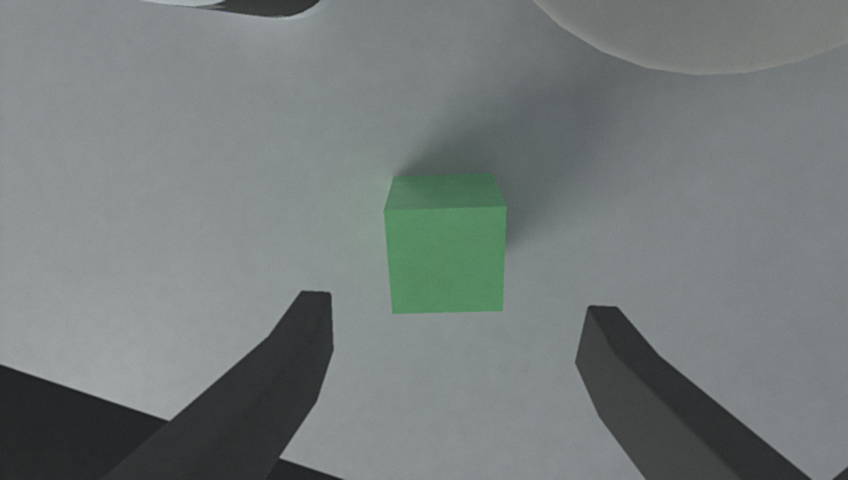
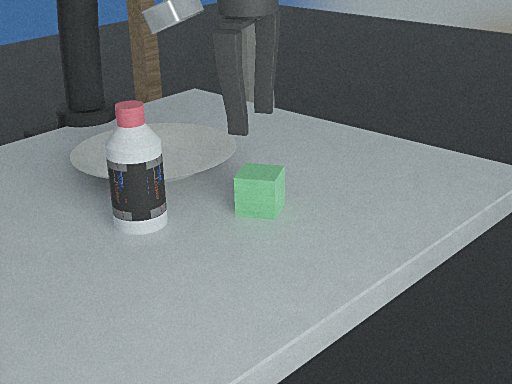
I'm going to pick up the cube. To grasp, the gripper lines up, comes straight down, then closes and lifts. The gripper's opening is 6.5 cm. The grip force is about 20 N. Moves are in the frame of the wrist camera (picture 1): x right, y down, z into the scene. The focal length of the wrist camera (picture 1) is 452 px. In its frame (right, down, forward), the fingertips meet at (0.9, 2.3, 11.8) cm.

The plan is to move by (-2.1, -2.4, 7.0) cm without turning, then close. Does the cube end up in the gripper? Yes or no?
No

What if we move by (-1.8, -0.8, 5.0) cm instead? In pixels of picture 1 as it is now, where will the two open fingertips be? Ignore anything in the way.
(311, 277) and (485, 286)

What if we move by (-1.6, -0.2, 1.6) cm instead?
(290, 307) and (509, 318)

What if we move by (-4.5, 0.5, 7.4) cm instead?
(262, 302) and (414, 309)

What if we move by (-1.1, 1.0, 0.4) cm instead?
(296, 356) and (536, 368)

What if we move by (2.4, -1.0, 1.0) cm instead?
(424, 281) and (652, 293)

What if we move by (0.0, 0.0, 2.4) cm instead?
(348, 308) and (553, 319)

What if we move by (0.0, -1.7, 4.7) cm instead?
(358, 252) and (536, 261)
